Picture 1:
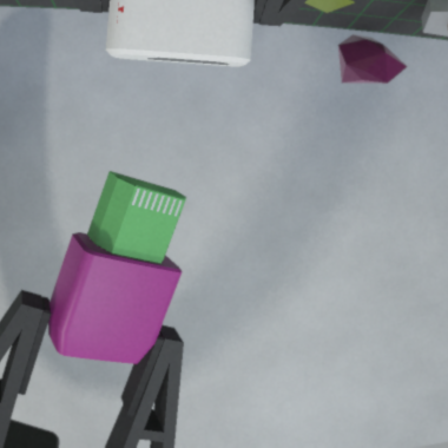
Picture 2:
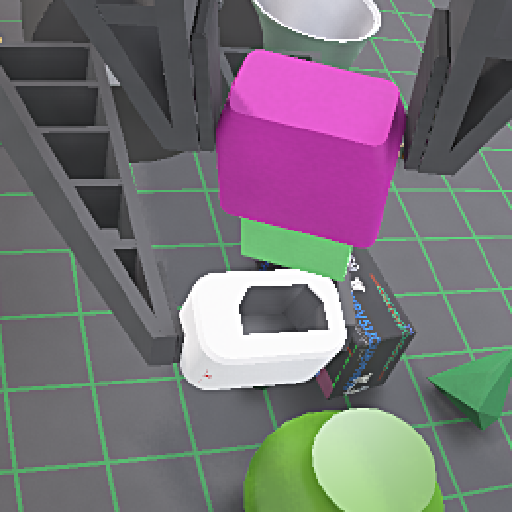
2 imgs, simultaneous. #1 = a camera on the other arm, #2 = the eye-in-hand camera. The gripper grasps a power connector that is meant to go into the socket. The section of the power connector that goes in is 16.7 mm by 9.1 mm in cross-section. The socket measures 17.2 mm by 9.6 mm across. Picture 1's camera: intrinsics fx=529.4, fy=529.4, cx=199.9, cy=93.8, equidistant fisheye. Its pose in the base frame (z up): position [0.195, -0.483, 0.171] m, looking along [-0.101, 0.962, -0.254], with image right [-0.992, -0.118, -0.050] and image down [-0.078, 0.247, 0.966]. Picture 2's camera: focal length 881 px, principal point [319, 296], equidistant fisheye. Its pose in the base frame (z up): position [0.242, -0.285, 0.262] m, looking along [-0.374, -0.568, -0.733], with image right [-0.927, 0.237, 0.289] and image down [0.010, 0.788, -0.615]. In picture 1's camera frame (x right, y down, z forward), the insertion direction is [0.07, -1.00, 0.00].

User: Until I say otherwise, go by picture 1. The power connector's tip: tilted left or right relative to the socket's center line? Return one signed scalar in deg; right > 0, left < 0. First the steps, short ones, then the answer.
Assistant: Tip at [152, 186]
30 mm back along its center line: [106, 312]
If it were straight, that would be at [145, 317]
The difference has a component of 38.4 px left
At about 4.57 px/mm, that's 38.4 / 4.57 = 8.4 mm
Its back end leans asin(8.4 / 30) = 16° that way, so its tip points right
=> 16
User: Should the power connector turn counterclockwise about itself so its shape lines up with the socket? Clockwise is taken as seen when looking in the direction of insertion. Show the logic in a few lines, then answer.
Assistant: Across its tip, its midline runs from [116, 175] to [185, 195]
Matched to the socket, that would run from [114, 172] to [189, 199]
So it's rolled about 27° clockwise
=> yes
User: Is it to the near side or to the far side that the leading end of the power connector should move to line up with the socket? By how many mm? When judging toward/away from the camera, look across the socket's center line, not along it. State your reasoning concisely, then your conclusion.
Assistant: Picture 1: tip at [152, 186], socket at [188, 60]
Picture 2: tip at [299, 244], socket at [282, 308]
Let g be the gap along the axis, d the offset away from picture 1's camera, and s the offset to the right in picture 1
s ≈ -5.8 mm
In picture 1 it looks 26.4 mm out along the axis: 1.0 g + 0.06 d = 26.4
In picture 2 it looks -4.4 mm across the axis (right is positive): 0.73 d + 0.69 s = -4.4
Solving: g = 26.4 mm, d = -0.5 mm
=> far side, 0.5 mm
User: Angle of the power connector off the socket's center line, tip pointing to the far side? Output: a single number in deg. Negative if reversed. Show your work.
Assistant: If it were straight, the power connector would be seen about 100° from end-on
It's seen about 98° from end-on
Its back end leans 100 - 98 = 2° to the near side, so its tip points to the far side
=> 2
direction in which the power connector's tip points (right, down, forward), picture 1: [0.34, -0.94, 0.06]
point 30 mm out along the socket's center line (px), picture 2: [341, 237]
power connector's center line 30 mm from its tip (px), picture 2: [310, 139]
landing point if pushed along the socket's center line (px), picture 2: [253, 307]
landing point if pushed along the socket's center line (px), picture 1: [160, 58]
